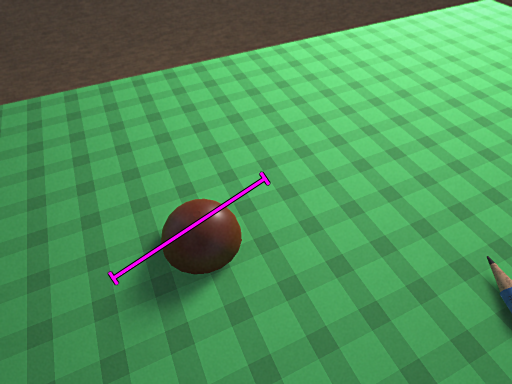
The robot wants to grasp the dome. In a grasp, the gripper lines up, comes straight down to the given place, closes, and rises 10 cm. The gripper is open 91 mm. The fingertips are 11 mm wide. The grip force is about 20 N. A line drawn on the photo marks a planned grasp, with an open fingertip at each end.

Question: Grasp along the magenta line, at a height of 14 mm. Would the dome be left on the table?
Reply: Yes
